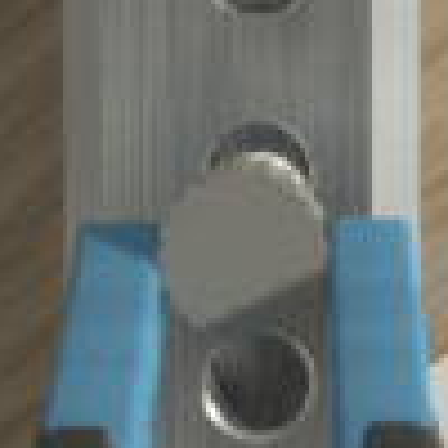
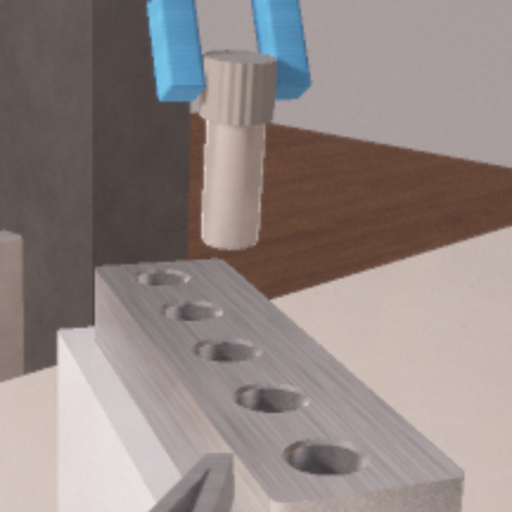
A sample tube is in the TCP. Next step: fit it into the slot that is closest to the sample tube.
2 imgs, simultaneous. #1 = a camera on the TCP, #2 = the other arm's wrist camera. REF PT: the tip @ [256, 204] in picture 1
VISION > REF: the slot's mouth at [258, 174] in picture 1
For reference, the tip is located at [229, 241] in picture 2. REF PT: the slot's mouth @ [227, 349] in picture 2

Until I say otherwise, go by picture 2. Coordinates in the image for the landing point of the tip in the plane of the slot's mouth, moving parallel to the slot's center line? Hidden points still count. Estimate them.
[226, 350]
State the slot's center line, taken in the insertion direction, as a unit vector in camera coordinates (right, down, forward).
[-0.04, 0.97, 0.23]
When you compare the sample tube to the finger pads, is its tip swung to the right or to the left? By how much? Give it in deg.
0 deg
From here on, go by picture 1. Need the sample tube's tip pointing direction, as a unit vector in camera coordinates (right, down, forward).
[-0.01, 0.06, 1.00]
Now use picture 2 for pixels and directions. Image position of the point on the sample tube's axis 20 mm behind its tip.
[234, 152]
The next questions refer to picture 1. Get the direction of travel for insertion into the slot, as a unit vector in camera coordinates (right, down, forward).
[-0.01, -0.01, 1.00]
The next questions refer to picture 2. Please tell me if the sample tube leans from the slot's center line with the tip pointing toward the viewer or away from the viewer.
Away
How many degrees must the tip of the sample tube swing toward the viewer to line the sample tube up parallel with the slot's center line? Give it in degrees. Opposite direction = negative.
4
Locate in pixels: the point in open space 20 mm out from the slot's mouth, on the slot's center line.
[230, 264]
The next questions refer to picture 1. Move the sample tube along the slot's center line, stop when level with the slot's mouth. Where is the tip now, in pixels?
[261, 170]
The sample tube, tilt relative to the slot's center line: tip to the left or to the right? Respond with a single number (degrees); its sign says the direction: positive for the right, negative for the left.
0
